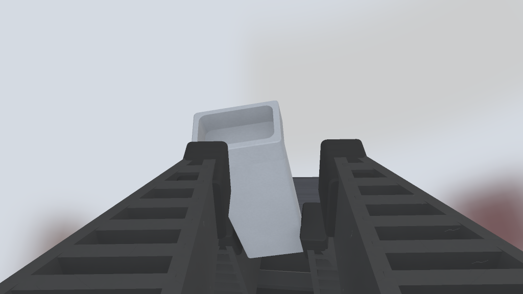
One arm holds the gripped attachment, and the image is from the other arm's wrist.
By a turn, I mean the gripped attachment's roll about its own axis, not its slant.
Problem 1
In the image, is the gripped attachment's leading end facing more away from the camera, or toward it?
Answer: Toward
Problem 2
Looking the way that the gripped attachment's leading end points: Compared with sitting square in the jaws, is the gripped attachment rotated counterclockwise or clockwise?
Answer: Clockwise
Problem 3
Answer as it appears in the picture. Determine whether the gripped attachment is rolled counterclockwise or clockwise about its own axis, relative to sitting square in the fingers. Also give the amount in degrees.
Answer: 10.3° counterclockwise
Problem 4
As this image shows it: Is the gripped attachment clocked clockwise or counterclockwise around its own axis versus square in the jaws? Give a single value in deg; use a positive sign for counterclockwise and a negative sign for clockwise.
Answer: 10.3
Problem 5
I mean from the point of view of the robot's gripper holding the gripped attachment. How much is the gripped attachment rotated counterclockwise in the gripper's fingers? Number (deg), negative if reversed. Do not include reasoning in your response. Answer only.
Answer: -10.3
